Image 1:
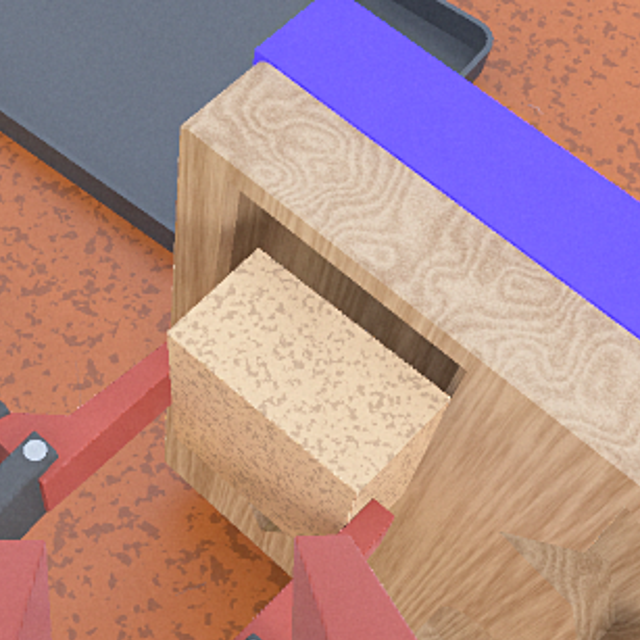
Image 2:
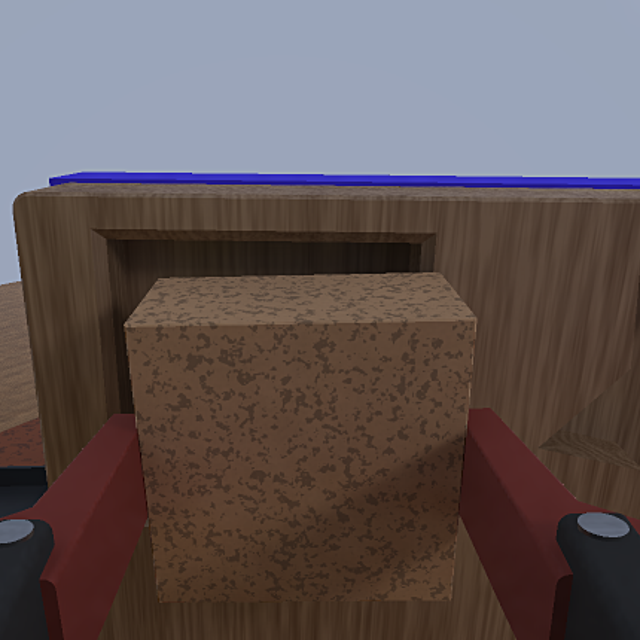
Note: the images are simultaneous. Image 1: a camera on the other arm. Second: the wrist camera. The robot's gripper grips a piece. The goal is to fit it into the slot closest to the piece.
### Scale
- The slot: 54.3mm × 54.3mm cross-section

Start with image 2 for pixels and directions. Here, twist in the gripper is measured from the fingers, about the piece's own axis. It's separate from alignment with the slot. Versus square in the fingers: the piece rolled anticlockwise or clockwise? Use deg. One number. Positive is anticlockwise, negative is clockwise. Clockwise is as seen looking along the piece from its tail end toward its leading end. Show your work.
Across its leading end, its midline runs from [171, 404] to [430, 400]
Square in the fingers, that would run from [171, 404] to [430, 400]
So it's rolled about 0°
Final answer: 0

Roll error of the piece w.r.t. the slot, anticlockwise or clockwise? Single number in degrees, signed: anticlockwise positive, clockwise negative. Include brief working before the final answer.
Across its leading end, its midline runs from [171, 404] to [430, 400]
Matched to the slot, that would run from [171, 400] to [430, 404]
So it's rolled about 2° anticlockwise
Final answer: 2

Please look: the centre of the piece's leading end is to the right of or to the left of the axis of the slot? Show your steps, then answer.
Leading end at [300, 402], slot at [263, 392]
Gap along the axis ≈ 1.2 mm
Pushed straight in, it lands at [300, 399]
Its miss has a component of 37.9 px to the right
Scale that way ≈ 5.44 px/mm
Offset = 37.9 / 5.44 = 7.0 mm
Final answer: right

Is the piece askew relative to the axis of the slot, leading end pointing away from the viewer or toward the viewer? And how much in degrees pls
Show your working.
Leading end at [300, 402]
20 mm back along its center line: [301, 455]
If it were straight, that would be at [301, 450]
The difference has a component of 5.3 px away from the viewer
At about 5.81 px/mm, that's 5.3 / 5.81 = 0.9 mm
Its tail end leans asin(0.9 / 20) = 3° that way, so its leading end points toward the viewer
Final answer: 3° toward
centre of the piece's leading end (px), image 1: [337, 377]
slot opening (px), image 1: [317, 350]
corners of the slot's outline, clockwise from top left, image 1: [233, 192], [455, 369], [388, 484], [215, 336]
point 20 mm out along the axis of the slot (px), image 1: [252, 411]
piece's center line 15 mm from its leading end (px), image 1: [289, 425]
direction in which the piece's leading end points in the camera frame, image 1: [0.70, -0.68, 0.21]
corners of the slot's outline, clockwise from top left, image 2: [103, 240], [423, 244], [400, 523], [126, 518]
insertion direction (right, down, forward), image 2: [0.02, -0.35, 0.94]
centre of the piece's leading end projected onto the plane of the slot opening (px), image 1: [341, 374]

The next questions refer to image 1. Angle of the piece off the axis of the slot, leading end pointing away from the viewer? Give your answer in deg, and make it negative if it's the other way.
-3

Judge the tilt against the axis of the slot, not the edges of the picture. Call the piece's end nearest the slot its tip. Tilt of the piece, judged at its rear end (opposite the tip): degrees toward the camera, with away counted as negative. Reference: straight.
-3°
